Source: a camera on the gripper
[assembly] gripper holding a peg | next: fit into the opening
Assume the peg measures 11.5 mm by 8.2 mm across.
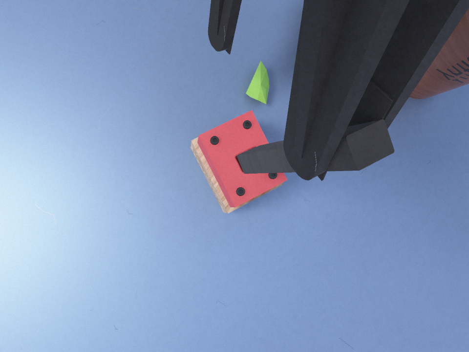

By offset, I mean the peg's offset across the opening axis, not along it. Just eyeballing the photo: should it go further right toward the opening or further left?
It should go further right.
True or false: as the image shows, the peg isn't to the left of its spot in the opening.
False
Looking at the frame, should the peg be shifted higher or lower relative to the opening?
Higher
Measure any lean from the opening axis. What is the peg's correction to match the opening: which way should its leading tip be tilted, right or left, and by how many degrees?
Right, 12 degrees
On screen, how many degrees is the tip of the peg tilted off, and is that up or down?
4°, up
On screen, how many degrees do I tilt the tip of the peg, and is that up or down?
4°, down
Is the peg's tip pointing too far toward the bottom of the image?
No
